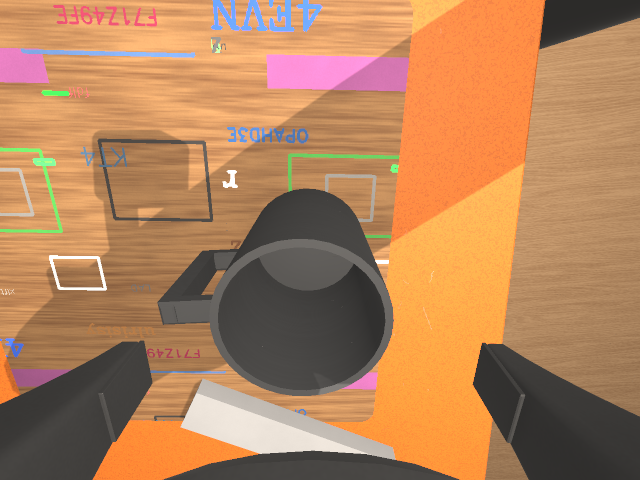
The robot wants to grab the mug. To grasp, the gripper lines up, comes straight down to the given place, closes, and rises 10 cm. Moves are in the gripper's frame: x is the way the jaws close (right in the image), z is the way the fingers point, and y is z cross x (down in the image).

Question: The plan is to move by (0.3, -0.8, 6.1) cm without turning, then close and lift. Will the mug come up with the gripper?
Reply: Yes
